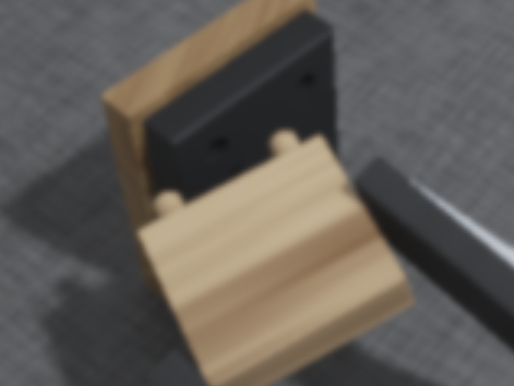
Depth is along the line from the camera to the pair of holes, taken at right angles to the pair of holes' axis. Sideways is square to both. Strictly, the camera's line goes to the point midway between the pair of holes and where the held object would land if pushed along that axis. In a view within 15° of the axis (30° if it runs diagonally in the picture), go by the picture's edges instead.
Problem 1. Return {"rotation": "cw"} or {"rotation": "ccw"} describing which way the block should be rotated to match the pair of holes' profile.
{"rotation": "cw"}
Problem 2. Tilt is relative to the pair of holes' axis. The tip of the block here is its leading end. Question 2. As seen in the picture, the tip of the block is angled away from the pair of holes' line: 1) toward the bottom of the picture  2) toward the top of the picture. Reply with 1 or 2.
2
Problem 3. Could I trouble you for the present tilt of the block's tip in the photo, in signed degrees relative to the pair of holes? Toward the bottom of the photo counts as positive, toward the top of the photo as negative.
-19°
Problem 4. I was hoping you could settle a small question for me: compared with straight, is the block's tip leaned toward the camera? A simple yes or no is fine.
No
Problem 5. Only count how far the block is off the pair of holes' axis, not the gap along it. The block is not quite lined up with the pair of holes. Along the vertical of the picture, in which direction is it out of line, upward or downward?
Downward
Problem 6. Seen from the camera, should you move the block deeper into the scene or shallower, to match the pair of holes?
Deeper
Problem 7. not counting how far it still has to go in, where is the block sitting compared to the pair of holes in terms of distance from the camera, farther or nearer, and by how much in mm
nearer, 9.3 mm
